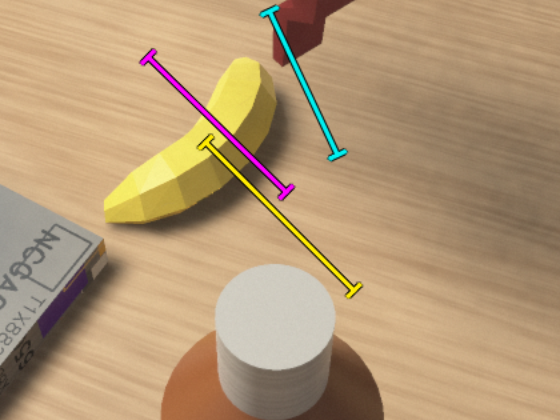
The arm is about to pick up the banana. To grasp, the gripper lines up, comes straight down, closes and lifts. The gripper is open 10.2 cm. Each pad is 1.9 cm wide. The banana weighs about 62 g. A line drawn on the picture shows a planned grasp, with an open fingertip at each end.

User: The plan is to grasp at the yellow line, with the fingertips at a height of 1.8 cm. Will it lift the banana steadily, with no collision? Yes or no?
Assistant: No
